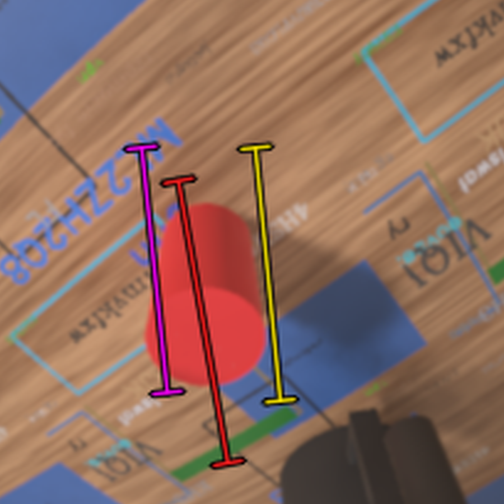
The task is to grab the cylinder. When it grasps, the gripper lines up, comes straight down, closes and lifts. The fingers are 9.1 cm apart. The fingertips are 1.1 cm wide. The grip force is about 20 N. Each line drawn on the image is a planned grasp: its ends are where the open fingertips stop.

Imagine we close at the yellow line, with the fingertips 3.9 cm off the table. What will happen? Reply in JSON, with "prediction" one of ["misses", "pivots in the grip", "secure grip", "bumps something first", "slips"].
{"prediction": "slips"}
